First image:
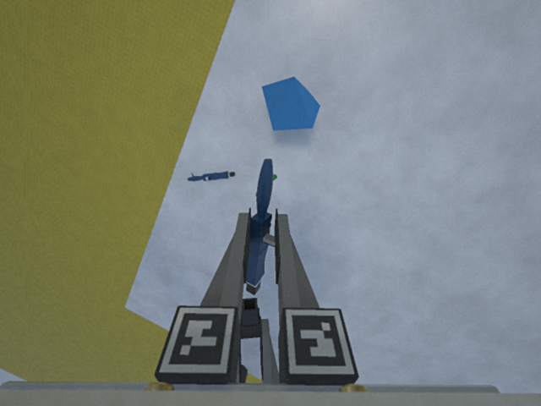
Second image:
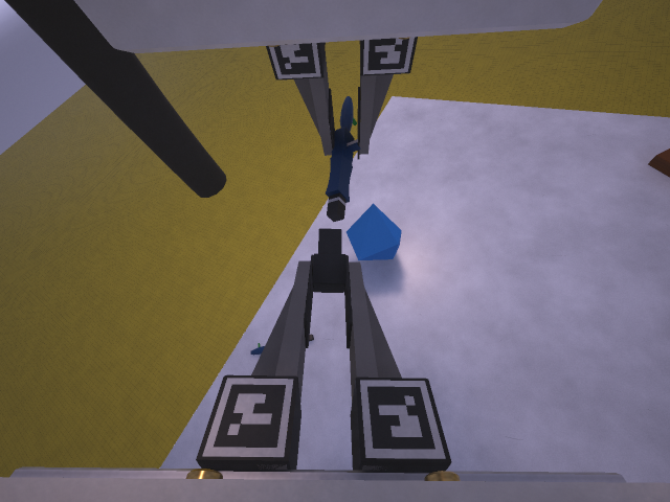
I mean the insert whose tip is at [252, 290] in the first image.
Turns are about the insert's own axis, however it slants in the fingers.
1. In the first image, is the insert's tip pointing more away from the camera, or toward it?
Away
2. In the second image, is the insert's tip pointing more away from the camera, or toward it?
Toward
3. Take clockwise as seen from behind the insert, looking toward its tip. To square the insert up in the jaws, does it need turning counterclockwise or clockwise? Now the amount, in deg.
Counterclockwise, 29°
